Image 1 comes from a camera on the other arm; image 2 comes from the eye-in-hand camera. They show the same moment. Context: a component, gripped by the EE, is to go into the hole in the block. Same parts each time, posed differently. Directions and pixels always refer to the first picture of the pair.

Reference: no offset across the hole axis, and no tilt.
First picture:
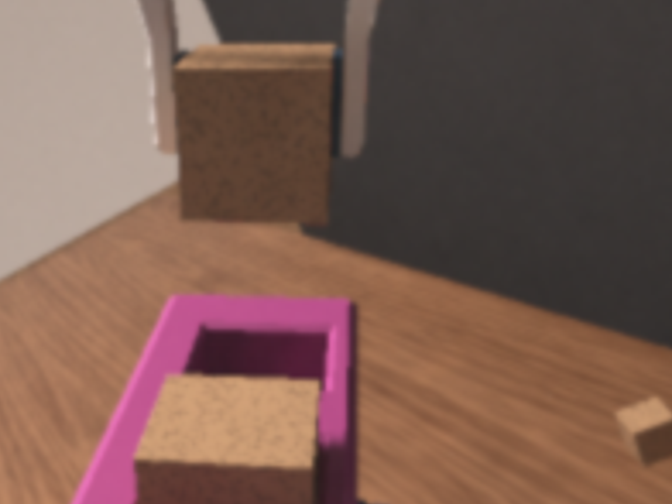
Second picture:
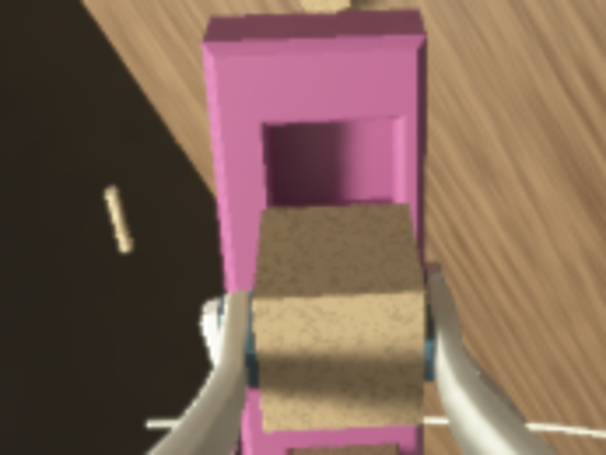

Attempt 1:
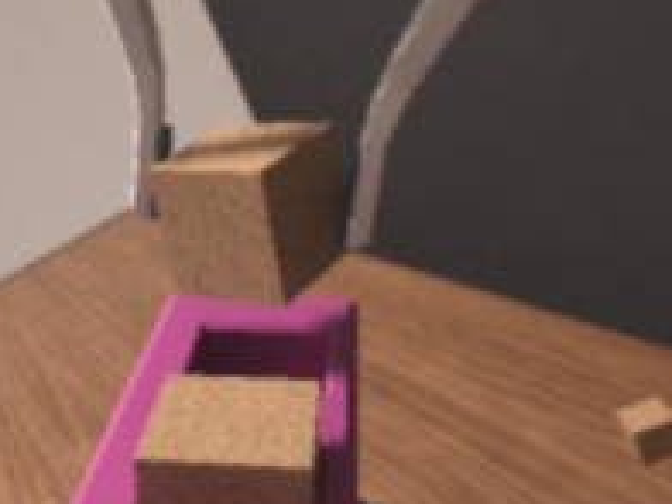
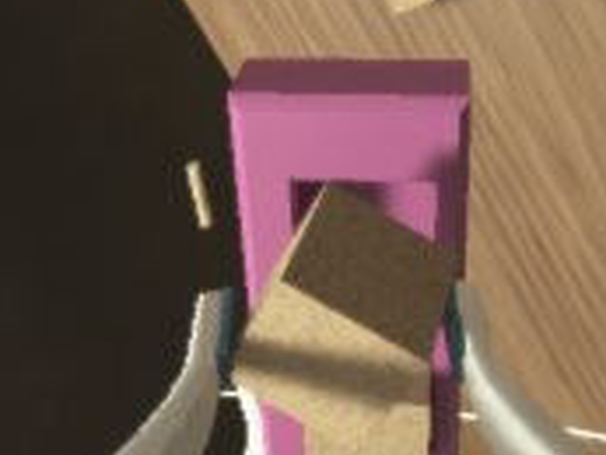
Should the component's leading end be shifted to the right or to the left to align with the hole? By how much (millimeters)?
0.9 mm left

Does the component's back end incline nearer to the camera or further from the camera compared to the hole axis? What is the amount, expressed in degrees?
2 deg nearer

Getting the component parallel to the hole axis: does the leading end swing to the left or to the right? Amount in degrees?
10 deg left

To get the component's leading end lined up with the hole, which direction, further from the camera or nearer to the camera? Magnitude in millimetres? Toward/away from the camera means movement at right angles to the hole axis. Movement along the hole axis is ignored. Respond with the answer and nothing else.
5.6 mm nearer

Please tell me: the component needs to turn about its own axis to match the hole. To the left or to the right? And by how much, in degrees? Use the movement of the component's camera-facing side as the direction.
28 deg right

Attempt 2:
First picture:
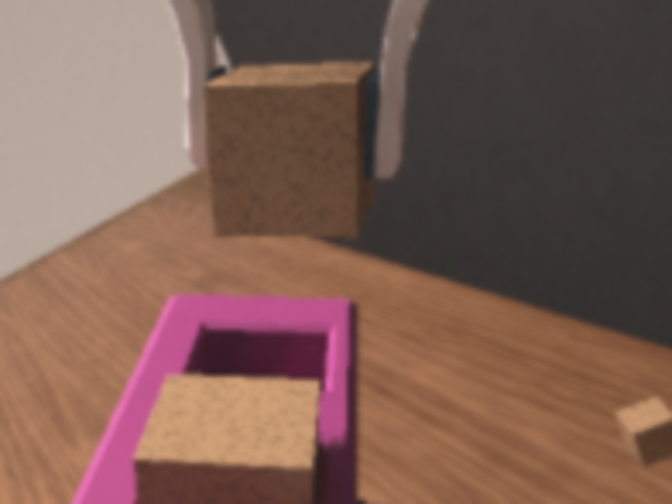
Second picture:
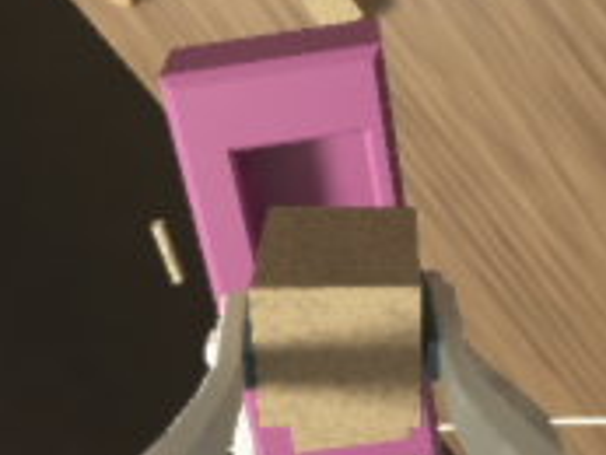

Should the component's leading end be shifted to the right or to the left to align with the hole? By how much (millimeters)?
6.4 mm left

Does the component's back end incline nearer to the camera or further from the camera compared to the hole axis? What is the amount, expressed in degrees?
3 deg further

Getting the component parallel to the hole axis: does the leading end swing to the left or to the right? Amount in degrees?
2 deg left

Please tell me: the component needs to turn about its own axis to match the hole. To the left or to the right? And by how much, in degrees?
7 deg right

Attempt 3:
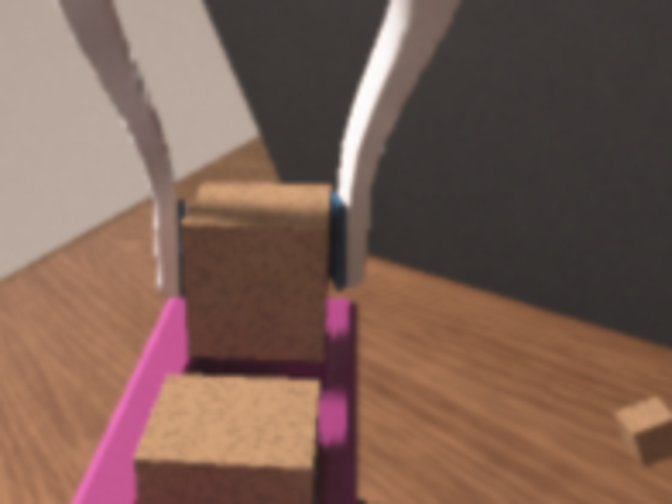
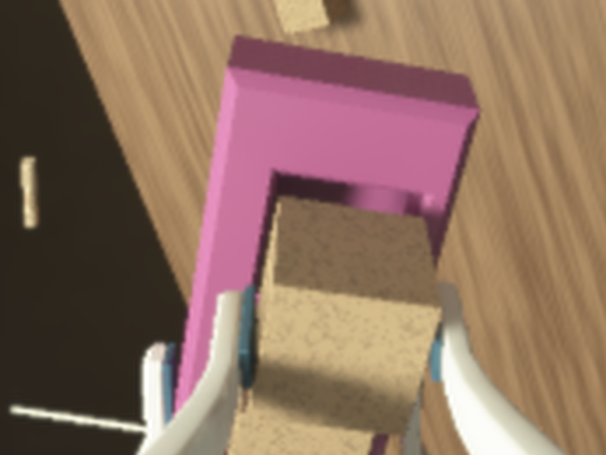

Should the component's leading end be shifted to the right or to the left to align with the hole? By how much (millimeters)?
0.0 mm

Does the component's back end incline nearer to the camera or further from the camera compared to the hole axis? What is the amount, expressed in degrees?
0 deg

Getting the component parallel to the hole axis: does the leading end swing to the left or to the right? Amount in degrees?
0 deg

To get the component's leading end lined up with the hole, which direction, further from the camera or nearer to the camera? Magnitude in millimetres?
0.3 mm further

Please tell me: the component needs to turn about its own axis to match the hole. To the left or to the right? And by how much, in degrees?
0 deg

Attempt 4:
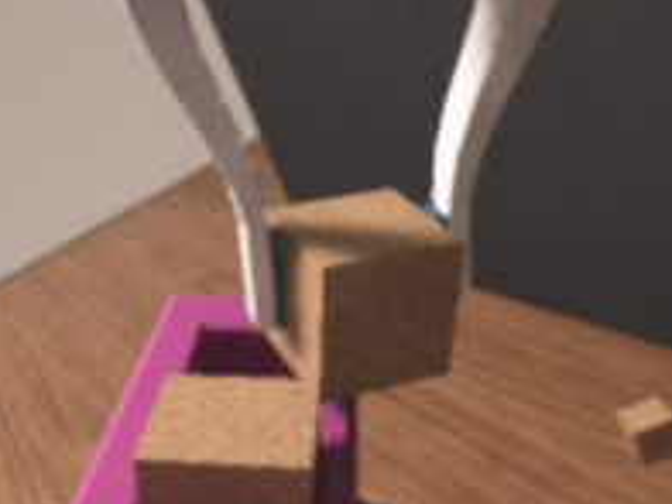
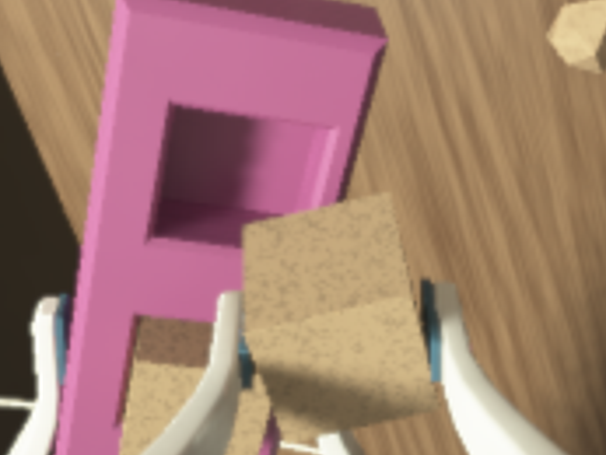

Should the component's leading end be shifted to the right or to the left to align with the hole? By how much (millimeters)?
16.5 mm left

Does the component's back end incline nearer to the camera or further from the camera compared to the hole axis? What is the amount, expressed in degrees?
5 deg nearer

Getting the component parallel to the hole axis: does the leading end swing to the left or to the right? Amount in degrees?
0 deg

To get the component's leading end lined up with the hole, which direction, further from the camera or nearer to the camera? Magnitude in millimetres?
9.5 mm further

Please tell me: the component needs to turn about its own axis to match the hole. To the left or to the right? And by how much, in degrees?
26 deg left

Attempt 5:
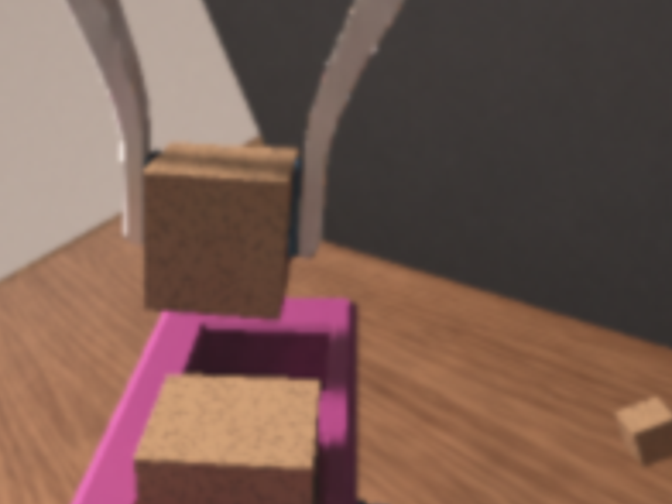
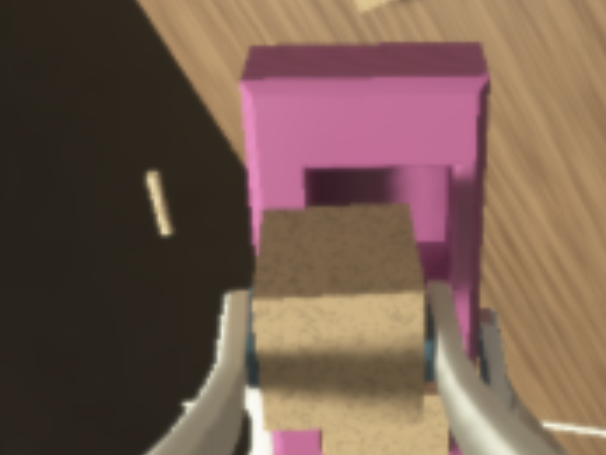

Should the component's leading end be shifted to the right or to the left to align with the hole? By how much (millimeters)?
7.3 mm right

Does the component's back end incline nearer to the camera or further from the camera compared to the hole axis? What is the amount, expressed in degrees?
2 deg further

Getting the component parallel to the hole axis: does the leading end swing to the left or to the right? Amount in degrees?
3 deg right

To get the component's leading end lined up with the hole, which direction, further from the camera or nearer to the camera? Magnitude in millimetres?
1.8 mm nearer

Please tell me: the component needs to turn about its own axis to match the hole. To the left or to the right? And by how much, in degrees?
0 deg
